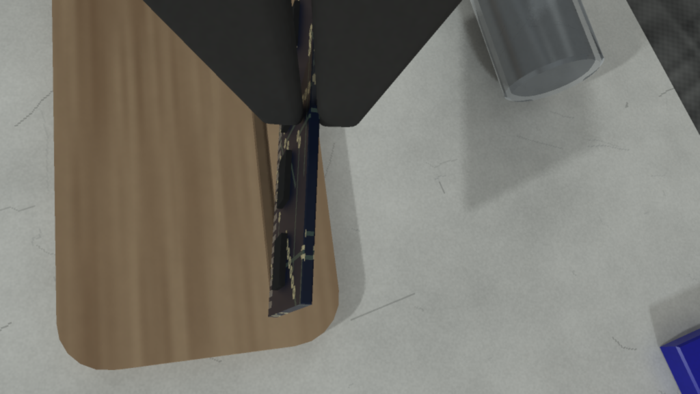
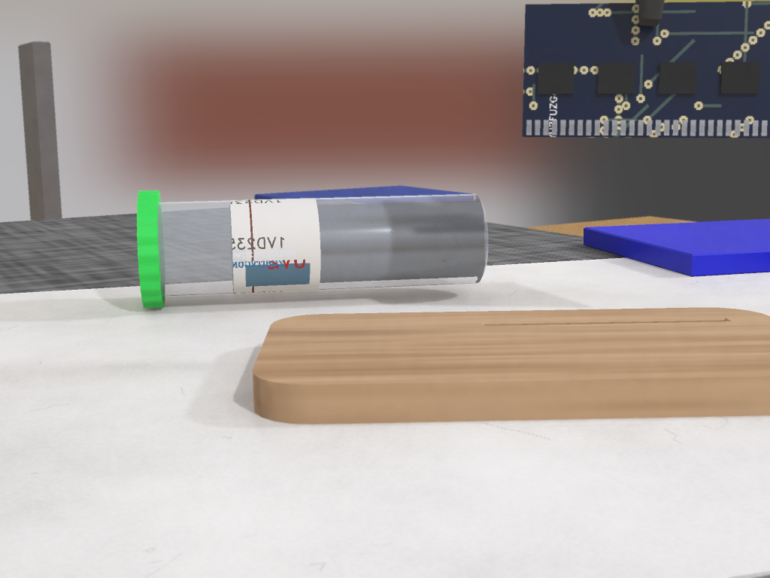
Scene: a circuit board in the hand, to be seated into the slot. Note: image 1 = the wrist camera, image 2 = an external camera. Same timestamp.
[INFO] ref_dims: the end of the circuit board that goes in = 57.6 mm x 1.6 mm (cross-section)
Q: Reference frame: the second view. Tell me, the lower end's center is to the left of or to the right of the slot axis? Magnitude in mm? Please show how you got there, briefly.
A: Lower end at [645, 137], slot at [605, 321]
Gap along the axis ≈ 44.3 mm
Pushed straight in, it lands at [639, 321]
Its miss has a component of 33.9 px right
Scale that way ≈ 4.21 px/mm
Offset = 33.9 / 4.21 = 8.1 mm
=> Right, 8.1 mm
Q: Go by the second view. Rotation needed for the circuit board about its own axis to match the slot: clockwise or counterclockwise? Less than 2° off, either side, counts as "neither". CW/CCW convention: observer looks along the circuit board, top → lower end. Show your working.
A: Across its lower end, its midline runs from [525, 137] to [768, 137]
Matched to the slot, that would run from [527, 135] to [762, 139]
So it's rolled about 9° clockwise
=> Counterclockwise
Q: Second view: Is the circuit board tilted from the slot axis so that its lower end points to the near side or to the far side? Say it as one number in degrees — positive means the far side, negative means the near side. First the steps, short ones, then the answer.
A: If it were straight, the circuit board would be seen about 88° from end-on
It's seen about 93° from end-on
Its top leans 93 - 88 = 5° to the far side, so its lower end points to the near side
=> -5
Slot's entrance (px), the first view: [267, 188]
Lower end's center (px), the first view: [281, 165]
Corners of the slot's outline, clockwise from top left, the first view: [251, 86], [262, 85], [285, 298], [272, 300]
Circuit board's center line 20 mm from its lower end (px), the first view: [300, 130]
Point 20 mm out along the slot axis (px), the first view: [271, 164]
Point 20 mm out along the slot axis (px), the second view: [607, 240]
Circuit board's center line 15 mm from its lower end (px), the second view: [647, 72]
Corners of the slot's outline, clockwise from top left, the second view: [483, 322], [724, 318], [728, 321], [485, 325]
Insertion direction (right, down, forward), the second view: [0.01, 0.98, 0.17]
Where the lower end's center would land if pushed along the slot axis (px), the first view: [269, 218]
